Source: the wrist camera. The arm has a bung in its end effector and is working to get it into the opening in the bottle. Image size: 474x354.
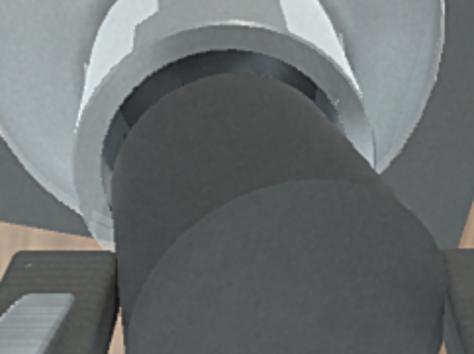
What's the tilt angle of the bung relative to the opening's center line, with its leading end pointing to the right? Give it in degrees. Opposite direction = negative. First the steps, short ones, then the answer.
Leading end at (227, 180)
20 mm back along its center line: (270, 278)
If it were straight, that would be at (236, 275)
The difference has a component of 33.7 px to the right
At about 10.48 px/mm, that's 33.7 / 10.48 = 3.2 mm
Its back end leans asin(3.2 / 20) = 9° that way, so its leading end points to the left
Answer: -9
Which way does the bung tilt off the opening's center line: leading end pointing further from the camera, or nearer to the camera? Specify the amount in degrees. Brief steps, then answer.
Leading end at (227, 180)
20 mm back along its center line: (270, 278)
If it were straight, that would be at (236, 275)
The difference has a component of 9.2 px further from the camera
At about 9.31 px/mm, that's 9.2 / 9.31 = 1.0 mm
Its back end leans asin(1.0 / 20) = 3° that way, so its leading end points nearer to the camera
Answer: 3° nearer
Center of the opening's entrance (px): (226, 166)
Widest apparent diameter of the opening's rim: 248 px
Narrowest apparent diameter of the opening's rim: 225 px
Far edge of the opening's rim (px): (236, 275)
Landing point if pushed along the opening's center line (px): (226, 166)
